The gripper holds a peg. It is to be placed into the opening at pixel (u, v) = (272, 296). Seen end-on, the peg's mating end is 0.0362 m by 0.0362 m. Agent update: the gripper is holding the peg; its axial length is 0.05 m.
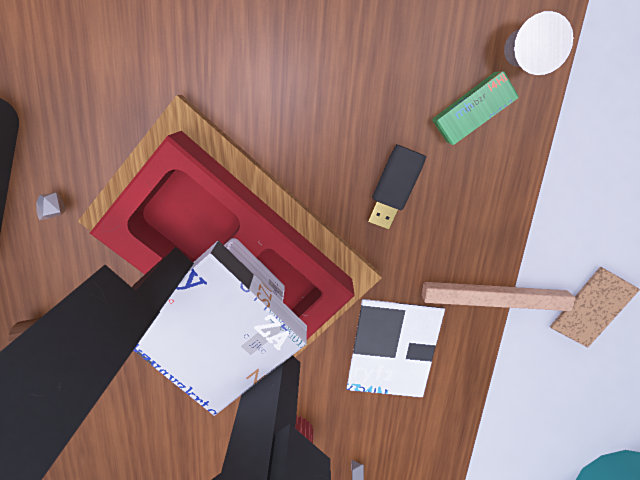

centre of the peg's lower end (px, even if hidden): (234, 284)
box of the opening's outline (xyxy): [220, 248, 323, 340]
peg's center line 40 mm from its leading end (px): (217, 328)
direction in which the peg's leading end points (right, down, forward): [-0.03, -0.33, 0.94]
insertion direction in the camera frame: [-0.01, -0.34, 0.94]
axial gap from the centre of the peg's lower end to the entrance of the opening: 1 mm
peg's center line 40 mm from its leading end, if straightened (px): (215, 329)
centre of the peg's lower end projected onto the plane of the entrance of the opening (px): (235, 283)
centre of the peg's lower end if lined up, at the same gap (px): (271, 296)

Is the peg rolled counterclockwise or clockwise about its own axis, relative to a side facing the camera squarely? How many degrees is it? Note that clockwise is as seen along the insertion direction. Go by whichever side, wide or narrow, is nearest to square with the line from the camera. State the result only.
clockwise, 25°

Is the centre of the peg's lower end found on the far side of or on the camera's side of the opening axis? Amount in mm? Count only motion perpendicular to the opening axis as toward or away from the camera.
0 mm

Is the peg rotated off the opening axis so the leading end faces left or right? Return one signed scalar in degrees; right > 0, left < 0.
-1

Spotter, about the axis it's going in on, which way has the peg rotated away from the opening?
Clockwise

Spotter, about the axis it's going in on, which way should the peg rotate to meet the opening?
Counterclockwise
